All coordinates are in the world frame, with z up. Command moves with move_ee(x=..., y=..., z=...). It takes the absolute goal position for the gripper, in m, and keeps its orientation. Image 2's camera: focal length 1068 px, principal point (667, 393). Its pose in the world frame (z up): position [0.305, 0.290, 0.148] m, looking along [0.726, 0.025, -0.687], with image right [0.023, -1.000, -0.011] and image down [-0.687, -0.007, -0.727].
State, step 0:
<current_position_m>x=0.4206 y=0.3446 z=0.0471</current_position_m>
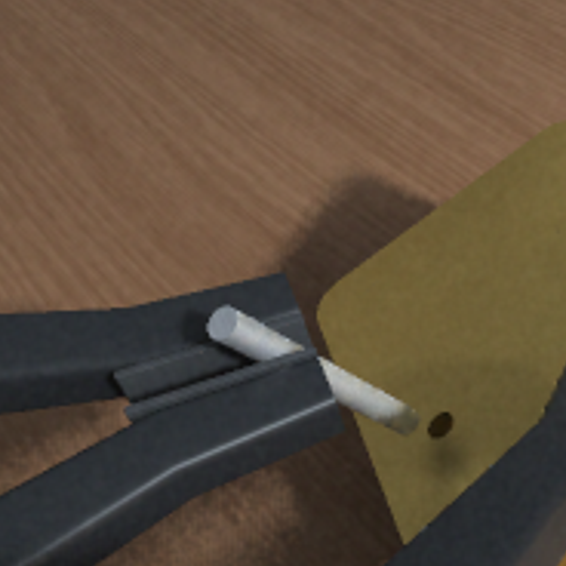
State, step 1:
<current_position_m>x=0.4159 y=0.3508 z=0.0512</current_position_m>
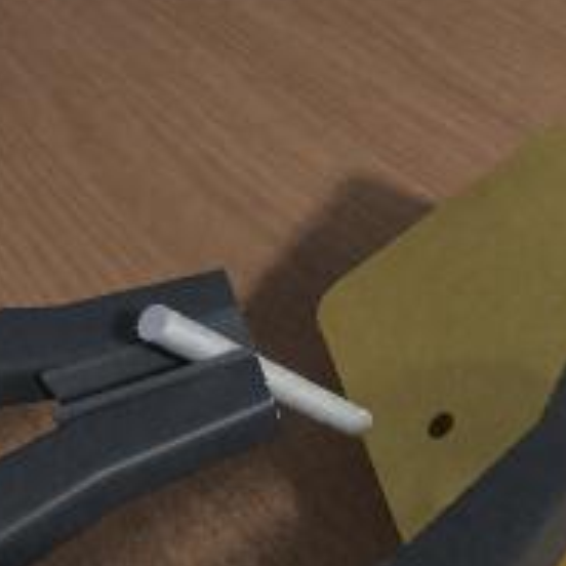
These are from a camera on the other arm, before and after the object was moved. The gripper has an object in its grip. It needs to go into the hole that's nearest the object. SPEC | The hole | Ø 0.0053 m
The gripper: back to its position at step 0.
move_ee(x=0.4206, y=0.3446, z=0.0471)
